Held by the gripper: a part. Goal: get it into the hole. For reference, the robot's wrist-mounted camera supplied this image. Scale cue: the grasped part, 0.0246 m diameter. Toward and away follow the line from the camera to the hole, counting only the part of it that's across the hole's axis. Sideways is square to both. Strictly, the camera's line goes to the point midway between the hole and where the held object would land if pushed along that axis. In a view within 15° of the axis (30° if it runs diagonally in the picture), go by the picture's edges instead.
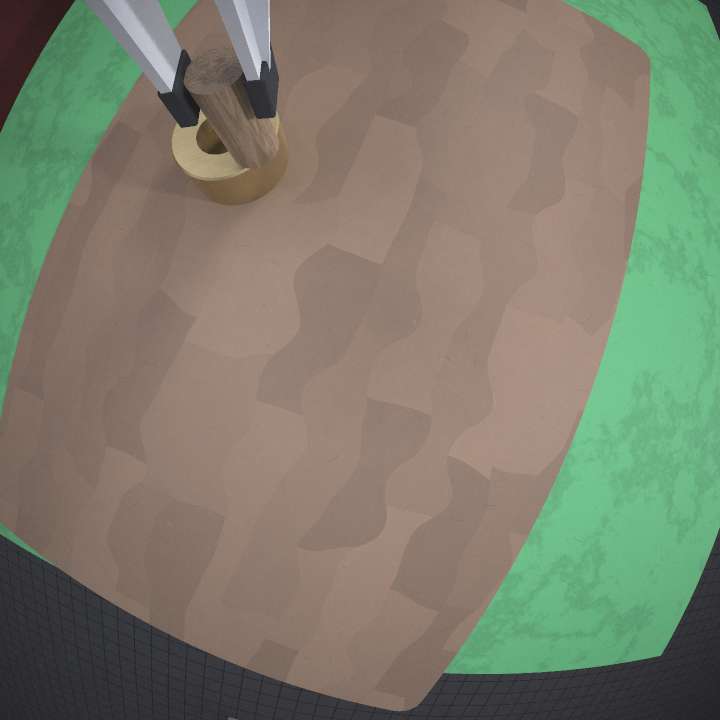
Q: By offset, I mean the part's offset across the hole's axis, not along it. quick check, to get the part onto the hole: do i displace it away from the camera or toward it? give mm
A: away from the camera, 23.8 mm
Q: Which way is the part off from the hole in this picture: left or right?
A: right
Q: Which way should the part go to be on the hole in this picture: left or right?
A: left
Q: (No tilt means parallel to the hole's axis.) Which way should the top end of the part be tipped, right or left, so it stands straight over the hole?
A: It should be tipped right.
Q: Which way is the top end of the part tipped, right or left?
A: It's tipped left.
